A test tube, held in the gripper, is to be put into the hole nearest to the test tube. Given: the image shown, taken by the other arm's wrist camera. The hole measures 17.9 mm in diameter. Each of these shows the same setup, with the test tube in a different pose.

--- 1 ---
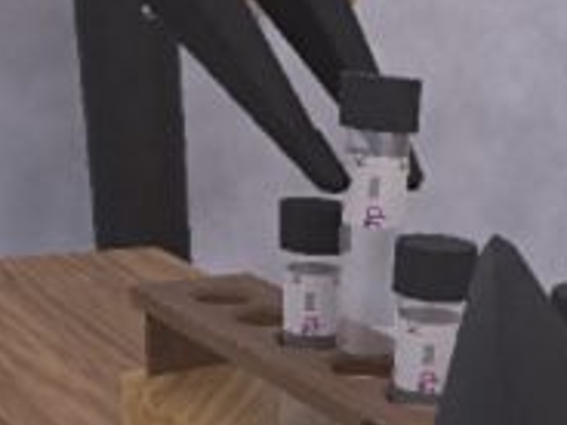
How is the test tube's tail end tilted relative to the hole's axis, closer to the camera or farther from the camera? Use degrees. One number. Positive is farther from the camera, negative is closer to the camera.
0
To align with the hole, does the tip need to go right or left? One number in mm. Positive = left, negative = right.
0.1

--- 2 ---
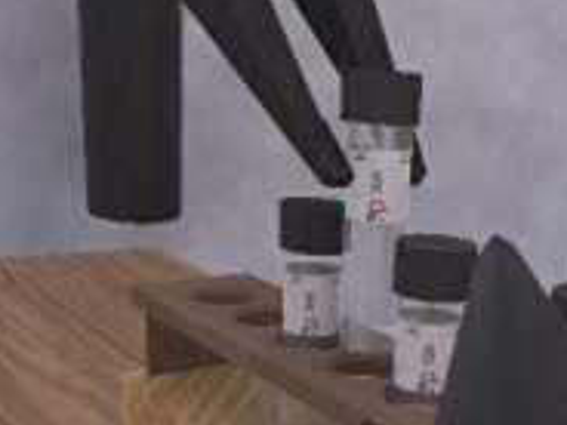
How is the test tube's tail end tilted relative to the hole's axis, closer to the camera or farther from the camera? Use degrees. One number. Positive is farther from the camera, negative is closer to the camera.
3
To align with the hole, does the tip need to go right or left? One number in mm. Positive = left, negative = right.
1.4

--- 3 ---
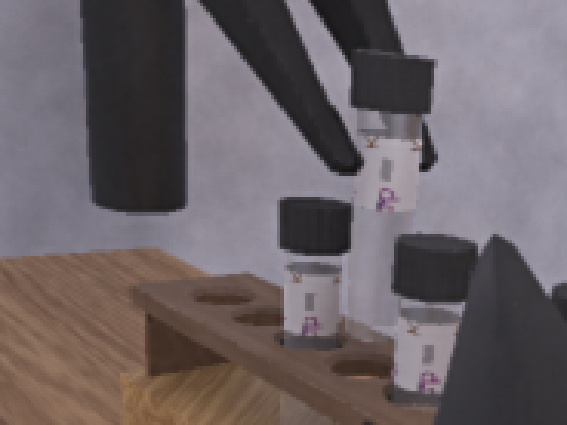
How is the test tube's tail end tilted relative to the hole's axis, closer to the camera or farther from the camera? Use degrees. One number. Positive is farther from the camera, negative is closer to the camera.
-2
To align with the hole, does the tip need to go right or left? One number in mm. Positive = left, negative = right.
2.9

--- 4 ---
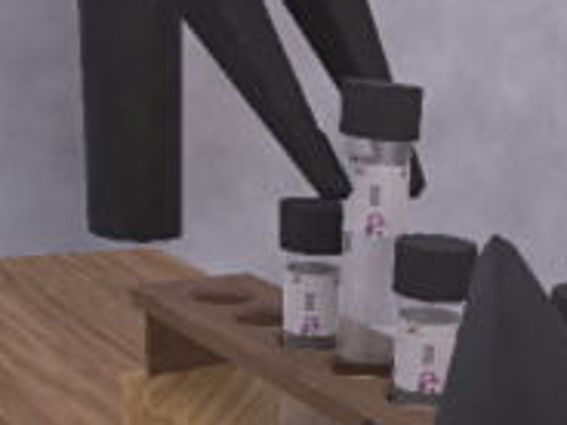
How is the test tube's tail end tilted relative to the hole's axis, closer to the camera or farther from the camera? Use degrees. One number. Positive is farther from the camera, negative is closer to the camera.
0
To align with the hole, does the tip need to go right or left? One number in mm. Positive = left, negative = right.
0.6

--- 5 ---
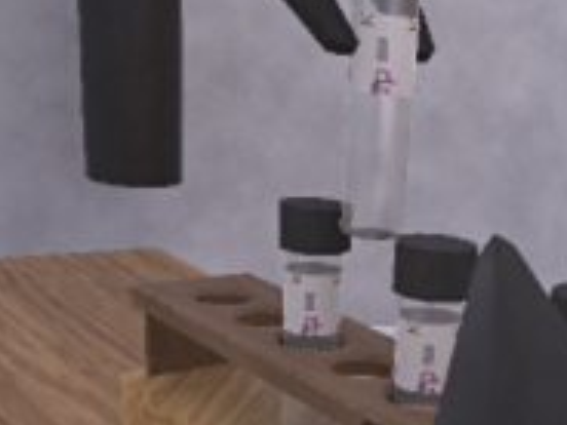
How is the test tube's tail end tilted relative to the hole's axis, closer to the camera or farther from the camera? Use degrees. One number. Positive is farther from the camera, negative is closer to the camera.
0
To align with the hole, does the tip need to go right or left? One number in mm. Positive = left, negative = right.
0.0

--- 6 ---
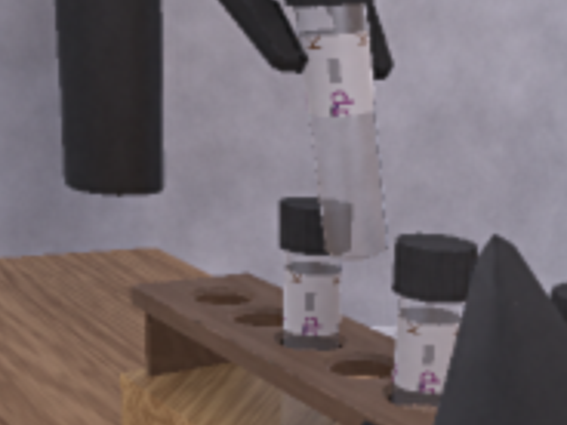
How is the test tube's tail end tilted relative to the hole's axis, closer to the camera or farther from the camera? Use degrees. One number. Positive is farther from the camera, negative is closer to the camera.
-6
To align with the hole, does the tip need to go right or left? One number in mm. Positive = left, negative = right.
-3.4

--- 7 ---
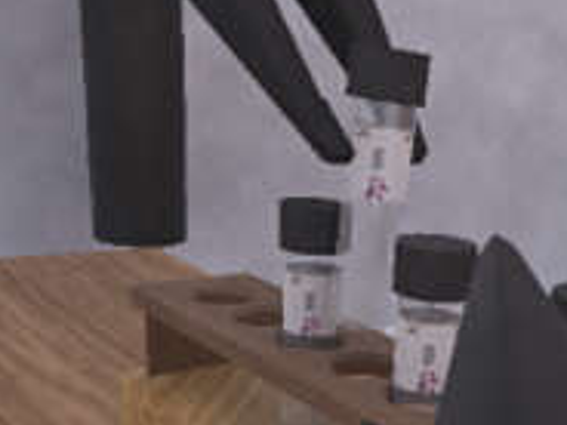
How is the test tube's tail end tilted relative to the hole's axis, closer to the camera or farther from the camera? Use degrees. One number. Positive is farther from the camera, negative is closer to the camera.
1
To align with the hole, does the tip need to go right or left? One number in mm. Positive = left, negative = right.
-1.8

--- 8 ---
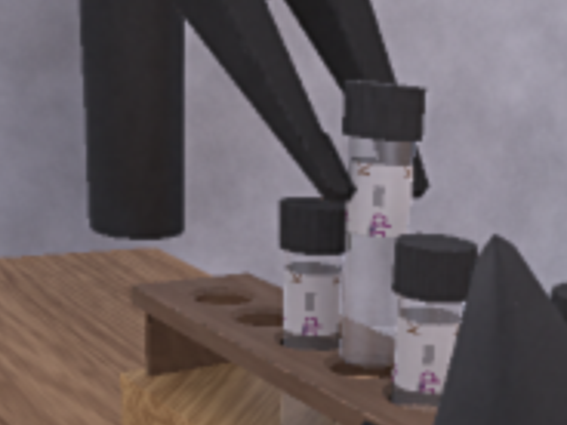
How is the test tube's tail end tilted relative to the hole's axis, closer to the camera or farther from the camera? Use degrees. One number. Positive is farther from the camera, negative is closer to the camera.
1
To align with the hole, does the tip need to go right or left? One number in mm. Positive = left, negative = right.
1.7
